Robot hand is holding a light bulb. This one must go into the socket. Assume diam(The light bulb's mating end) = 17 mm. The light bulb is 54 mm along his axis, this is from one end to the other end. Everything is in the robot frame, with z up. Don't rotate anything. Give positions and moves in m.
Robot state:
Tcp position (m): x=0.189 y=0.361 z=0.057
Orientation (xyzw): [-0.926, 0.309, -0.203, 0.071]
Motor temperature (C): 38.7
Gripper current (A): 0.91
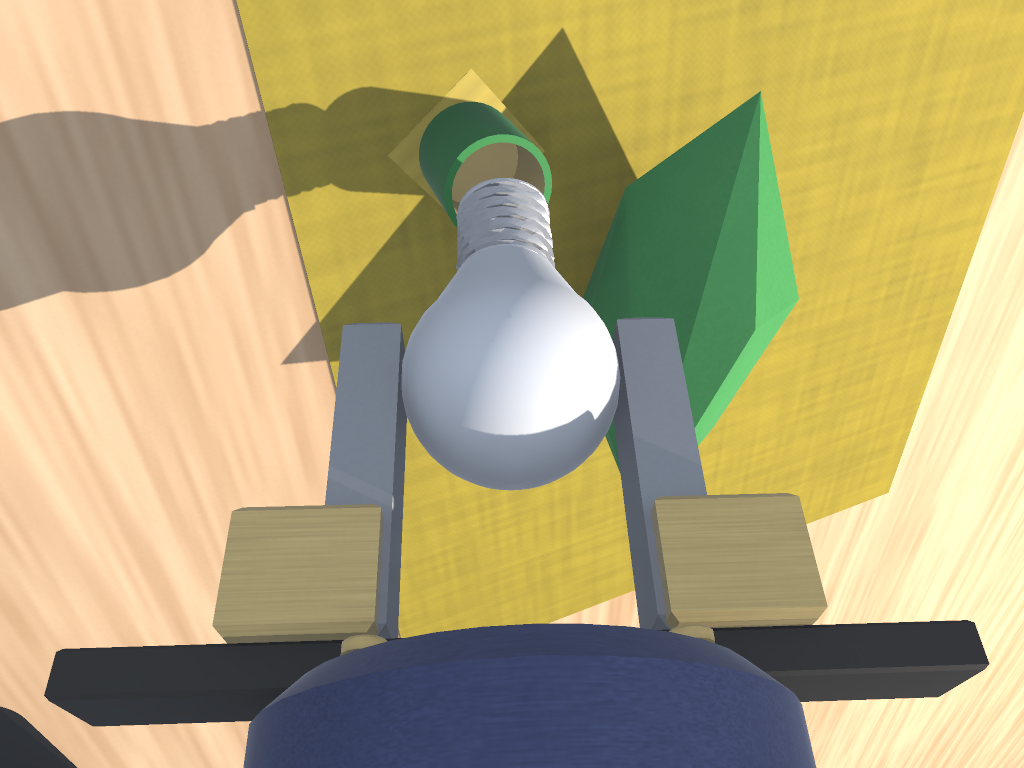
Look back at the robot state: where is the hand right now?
x=0.189 y=0.361 z=0.057
